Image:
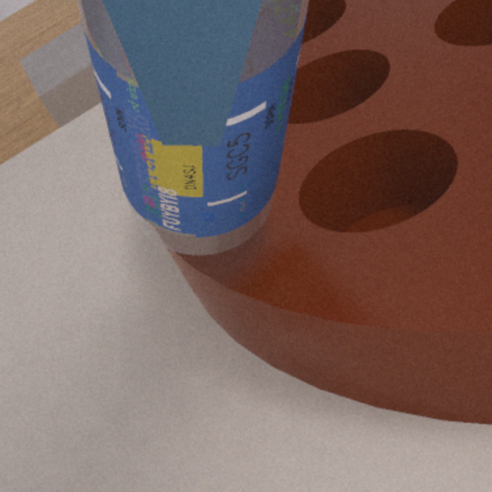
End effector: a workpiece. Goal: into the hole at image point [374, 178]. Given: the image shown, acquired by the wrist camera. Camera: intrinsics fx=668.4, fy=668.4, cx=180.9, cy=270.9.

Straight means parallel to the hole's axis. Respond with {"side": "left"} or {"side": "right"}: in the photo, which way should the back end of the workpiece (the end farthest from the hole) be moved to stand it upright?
{"side": "left"}
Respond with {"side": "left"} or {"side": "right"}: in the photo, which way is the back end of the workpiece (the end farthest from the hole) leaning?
{"side": "right"}
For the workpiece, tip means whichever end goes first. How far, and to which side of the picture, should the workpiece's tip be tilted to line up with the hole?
17° to the right
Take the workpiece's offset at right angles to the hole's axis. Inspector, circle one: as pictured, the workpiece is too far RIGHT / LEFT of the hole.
Left
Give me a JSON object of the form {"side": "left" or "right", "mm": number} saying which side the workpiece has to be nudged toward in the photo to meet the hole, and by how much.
{"side": "right", "mm": 42.0}
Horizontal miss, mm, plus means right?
-42.0 mm
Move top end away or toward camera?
away
